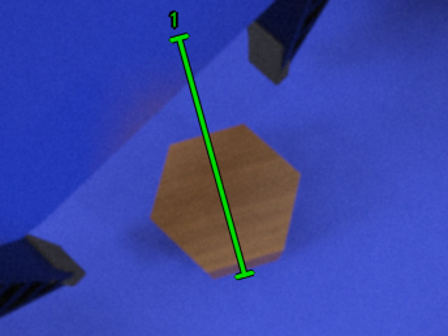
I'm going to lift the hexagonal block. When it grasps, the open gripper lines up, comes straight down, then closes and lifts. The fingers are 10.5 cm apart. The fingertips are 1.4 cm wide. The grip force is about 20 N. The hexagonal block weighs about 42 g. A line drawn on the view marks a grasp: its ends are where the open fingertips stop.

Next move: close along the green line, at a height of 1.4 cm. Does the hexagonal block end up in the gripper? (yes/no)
yes
